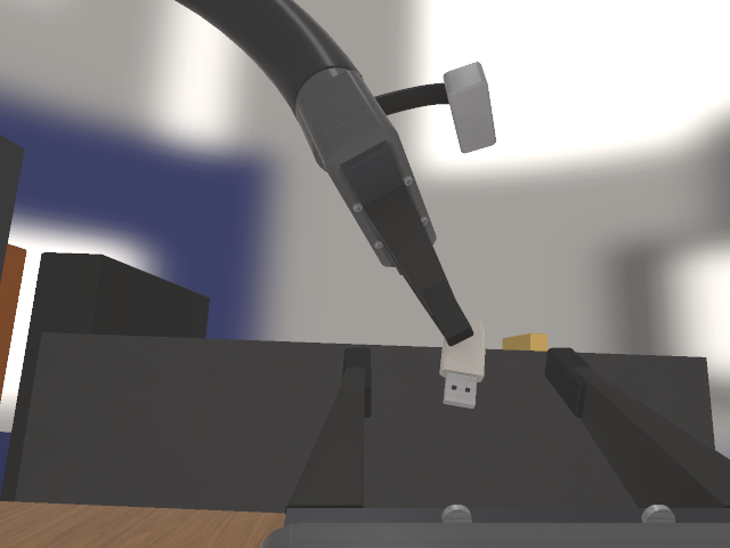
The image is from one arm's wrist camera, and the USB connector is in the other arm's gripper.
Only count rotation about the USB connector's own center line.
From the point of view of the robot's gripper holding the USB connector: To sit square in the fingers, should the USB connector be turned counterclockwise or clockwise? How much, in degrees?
17° clockwise

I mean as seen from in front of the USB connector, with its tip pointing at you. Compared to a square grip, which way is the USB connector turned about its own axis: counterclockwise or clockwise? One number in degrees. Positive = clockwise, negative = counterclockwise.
17
